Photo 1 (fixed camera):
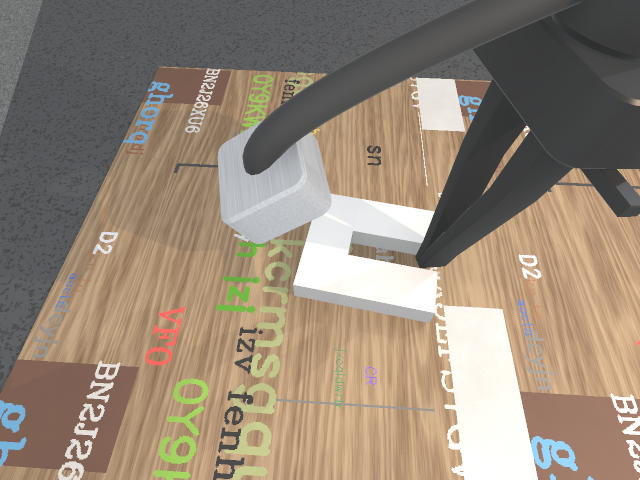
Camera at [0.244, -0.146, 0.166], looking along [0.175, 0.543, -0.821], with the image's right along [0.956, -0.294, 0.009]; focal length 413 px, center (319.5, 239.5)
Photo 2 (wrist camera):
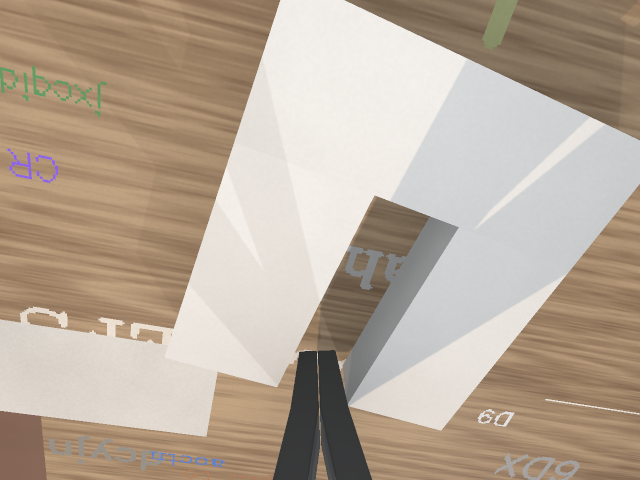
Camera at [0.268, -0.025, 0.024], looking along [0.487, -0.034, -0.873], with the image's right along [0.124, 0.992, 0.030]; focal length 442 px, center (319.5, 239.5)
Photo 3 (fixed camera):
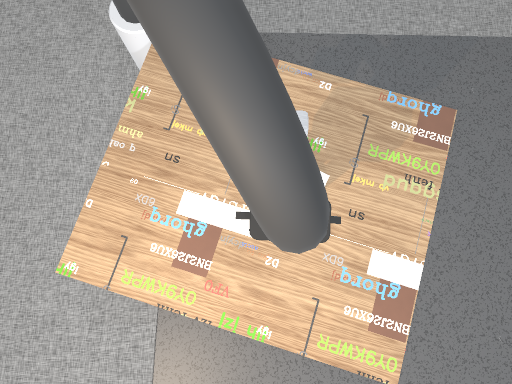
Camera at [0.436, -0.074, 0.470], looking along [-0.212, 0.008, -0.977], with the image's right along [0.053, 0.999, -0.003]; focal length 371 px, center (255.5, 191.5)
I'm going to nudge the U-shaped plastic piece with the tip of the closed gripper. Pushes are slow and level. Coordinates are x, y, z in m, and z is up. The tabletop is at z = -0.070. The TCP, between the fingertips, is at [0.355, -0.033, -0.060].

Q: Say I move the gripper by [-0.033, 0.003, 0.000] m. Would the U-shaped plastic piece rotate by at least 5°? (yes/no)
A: yes
